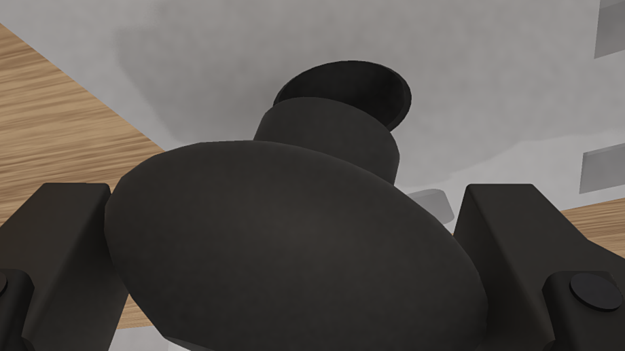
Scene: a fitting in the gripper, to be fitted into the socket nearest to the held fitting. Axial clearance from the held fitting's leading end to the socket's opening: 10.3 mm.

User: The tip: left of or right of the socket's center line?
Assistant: left
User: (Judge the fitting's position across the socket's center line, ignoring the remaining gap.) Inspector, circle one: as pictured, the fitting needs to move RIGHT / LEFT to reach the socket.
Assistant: Right
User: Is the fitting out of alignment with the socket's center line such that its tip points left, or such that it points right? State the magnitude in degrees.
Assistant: 21 deg right
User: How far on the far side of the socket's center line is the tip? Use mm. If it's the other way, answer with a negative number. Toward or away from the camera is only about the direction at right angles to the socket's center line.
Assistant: -5.3
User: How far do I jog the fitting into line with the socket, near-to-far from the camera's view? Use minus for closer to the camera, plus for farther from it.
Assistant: +5.3 mm
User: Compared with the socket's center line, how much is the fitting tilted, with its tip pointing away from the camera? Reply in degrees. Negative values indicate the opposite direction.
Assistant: -1
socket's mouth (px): (341, 110)
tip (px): (329, 140)
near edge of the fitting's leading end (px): (322, 98)
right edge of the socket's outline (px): (406, 101)
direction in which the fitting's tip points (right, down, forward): [0.31, -0.83, 0.46]
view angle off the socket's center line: 52 deg
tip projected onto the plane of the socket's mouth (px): (324, 94)
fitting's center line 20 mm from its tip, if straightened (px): (342, 249)
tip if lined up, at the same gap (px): (347, 154)
